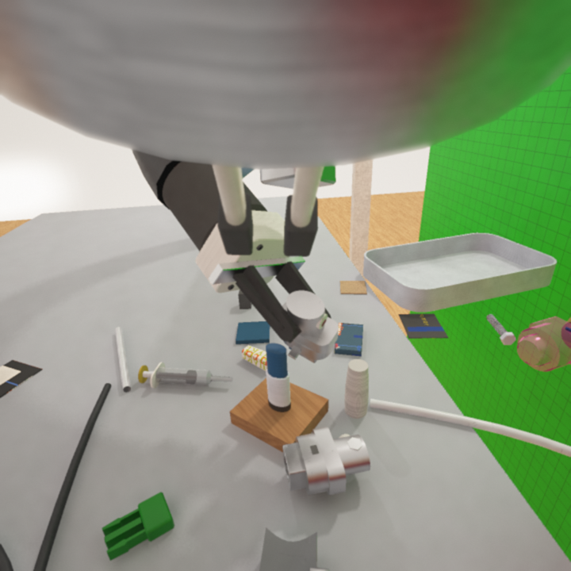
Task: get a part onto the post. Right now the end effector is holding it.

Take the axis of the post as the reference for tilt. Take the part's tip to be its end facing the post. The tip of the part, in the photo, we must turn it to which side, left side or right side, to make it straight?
left
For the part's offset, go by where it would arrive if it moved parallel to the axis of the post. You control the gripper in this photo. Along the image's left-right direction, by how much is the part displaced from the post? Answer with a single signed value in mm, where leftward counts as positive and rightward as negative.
-23.7 mm
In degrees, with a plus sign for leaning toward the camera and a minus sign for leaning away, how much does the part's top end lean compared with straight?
+25°
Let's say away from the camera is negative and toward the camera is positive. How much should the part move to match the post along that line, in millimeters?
-7.6 mm
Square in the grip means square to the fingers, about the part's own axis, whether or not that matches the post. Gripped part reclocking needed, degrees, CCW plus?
-9°
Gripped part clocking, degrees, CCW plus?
+9°
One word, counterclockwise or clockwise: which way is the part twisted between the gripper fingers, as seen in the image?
counterclockwise
